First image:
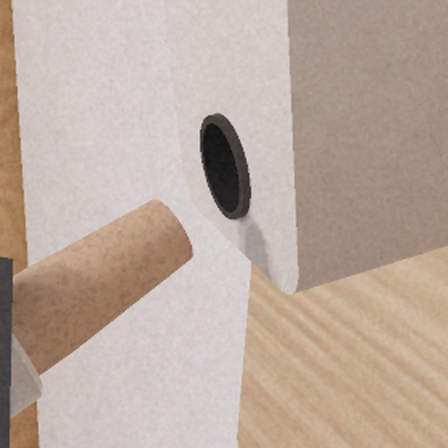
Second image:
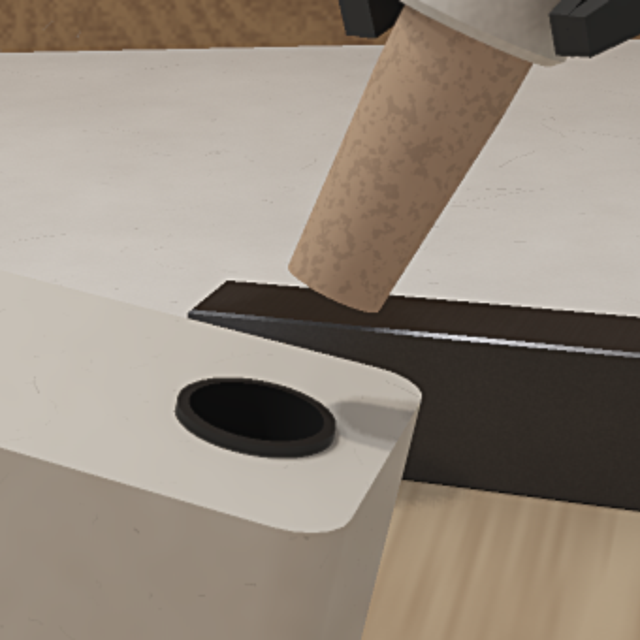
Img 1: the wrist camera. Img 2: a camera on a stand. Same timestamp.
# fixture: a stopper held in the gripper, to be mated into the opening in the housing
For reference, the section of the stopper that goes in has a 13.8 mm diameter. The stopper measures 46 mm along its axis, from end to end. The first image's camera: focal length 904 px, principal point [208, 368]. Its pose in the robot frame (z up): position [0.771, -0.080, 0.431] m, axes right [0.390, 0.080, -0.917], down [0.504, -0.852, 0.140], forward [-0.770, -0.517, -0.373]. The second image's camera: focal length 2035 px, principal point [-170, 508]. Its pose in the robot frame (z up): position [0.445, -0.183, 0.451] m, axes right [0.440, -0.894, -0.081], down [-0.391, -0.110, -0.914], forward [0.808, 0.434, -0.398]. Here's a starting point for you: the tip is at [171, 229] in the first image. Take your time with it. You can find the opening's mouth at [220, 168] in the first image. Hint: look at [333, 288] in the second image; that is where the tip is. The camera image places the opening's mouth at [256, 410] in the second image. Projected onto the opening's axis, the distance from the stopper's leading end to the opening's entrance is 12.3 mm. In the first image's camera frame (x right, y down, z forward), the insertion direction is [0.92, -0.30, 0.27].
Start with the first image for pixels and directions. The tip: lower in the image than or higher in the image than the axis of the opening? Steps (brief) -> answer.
Tip at [171, 229], opening at [220, 168]
Gap along the axis ≈ 12.3 mm
Pushed straight in, it lands at [244, 209]
Its miss has a component of 45.6 px toward the bottom of the picture
Scale that way ≈ 6.44 px/mm
Offset = 45.6 / 6.44 = 7.1 mm
=> lower
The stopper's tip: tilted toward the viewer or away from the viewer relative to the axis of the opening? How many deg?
3° away
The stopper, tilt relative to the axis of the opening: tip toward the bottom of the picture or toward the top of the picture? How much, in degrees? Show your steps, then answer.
Tip at [171, 229]
20 mm back along its center line: [62, 301]
If it were straight, that would be at [44, 264]
The difference has a component of 40.0 px toward the bottom of the picture
At about 6.91 px/mm, that's 40.0 / 6.91 = 5.8 mm
Its rear end leans asin(5.8 / 20) = 17° that way, so its tip points toward the top of the picture
=> 17° up
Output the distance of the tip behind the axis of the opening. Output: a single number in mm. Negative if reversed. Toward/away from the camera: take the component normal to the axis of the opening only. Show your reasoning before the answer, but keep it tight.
The first image: tip at [171, 229], opening at [220, 168]
The second image: tip at [333, 288], opening at [256, 410]
Let g be the gap along the axis, d the offset away from the first image's camera, and s the offset downward in the first image
s ≈ 7.1 mm
In the first image it looks 9.4 mm out along the axis: 0.94 g + 0.34 d - 0.01 s = 9.4
In the second image it looks 14.3 mm out along the axis: 0.92 g - 0.39 d + 0.1 s = 14.3
Solving: g = 12.2 mm, d = -6.0 mm
=> -6.0
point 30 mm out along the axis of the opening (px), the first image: [39, 215]
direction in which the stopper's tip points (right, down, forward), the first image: [0.78, -0.57, 0.26]
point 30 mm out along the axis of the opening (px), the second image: [313, 140]
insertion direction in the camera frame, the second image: [-0.09, 0.88, 0.47]
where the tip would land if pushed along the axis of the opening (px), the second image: [310, 392]
